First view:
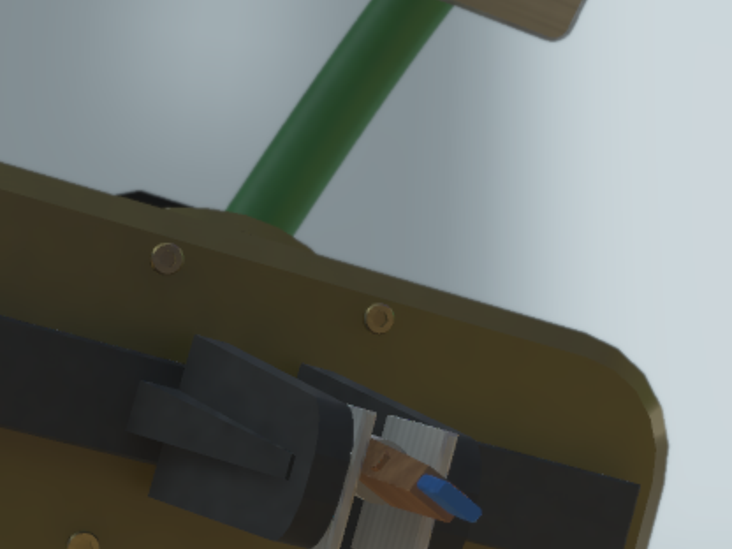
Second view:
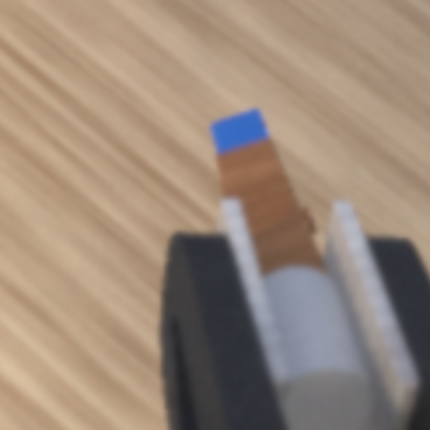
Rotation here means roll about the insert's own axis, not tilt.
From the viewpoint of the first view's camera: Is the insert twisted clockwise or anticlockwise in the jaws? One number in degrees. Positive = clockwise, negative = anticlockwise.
24
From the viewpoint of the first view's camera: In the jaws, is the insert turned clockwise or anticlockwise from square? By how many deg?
Clockwise, 24°
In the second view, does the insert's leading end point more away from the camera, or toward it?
Away
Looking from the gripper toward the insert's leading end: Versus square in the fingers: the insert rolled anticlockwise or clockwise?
Anticlockwise
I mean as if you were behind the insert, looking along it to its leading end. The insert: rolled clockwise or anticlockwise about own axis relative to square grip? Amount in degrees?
Anticlockwise, 24°
